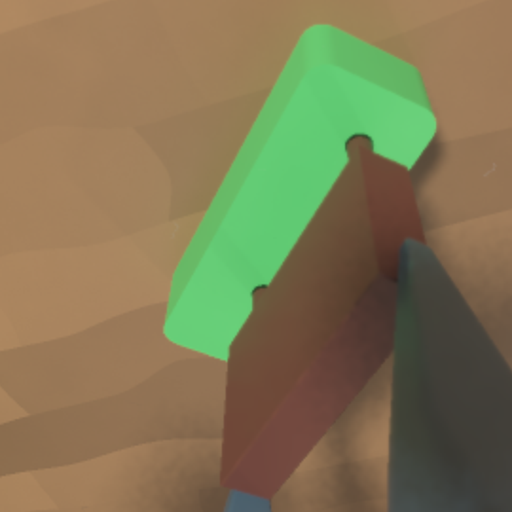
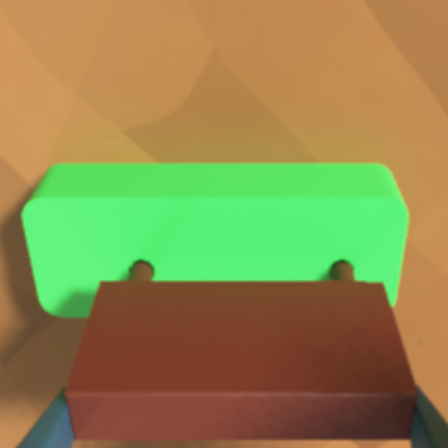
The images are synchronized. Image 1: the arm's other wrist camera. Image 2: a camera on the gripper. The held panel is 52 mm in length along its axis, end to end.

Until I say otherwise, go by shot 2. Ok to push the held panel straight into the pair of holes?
Yes. It's lined up and straight, so slide it straight in.

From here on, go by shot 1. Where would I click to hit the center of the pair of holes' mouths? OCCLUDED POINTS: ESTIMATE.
[308, 225]

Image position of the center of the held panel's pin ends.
[308, 226]

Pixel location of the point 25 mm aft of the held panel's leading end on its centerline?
[311, 299]

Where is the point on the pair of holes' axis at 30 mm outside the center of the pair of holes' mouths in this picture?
[312, 314]

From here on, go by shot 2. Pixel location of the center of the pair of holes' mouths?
[241, 271]

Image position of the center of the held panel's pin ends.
[241, 271]

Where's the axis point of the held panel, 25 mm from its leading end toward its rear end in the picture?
[241, 331]

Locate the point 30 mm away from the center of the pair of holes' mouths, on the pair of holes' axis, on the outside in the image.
[241, 344]

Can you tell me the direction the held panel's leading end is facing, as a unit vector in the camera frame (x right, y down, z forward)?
[0.00, -0.63, 0.78]

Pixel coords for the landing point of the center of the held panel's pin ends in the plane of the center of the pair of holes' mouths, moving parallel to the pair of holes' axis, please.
[241, 271]

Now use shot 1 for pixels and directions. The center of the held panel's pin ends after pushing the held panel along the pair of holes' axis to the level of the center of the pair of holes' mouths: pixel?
[308, 225]

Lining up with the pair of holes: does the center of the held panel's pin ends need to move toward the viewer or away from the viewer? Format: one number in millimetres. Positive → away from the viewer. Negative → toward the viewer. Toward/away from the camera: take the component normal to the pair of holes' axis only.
+0.1
